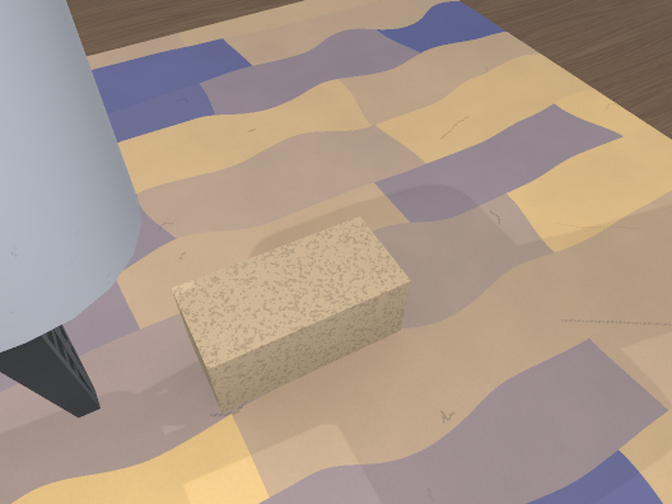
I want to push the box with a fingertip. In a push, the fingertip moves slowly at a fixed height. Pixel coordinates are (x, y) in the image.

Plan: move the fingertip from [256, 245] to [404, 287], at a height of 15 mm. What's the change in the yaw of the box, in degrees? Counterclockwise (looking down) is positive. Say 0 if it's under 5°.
-34
